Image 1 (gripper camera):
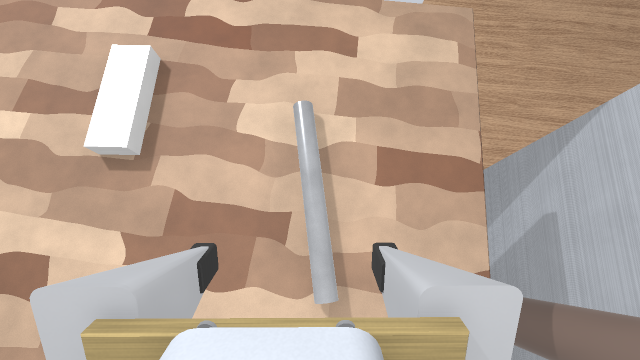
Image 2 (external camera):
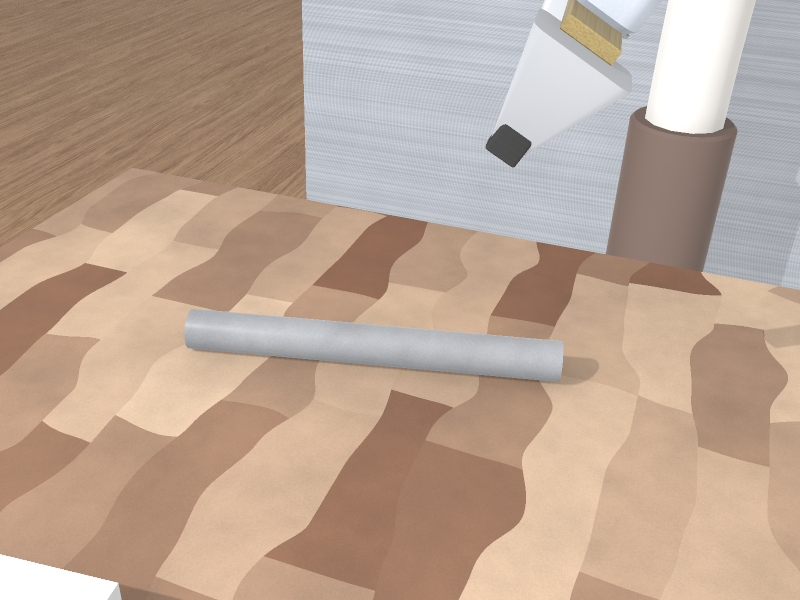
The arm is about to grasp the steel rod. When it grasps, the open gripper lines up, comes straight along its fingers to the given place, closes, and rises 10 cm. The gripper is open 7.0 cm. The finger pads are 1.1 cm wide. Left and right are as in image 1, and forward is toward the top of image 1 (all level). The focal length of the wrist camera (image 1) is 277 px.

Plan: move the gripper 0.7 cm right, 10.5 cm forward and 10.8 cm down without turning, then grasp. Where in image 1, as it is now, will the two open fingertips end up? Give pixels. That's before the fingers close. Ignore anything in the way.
[276, 142] and [351, 142]

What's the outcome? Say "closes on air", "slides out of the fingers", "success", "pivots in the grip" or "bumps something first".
closes on air

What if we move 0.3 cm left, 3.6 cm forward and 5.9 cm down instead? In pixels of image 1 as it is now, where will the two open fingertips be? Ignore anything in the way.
[248, 204] and [348, 204]

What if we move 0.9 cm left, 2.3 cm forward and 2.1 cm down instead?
[219, 214] and [346, 214]
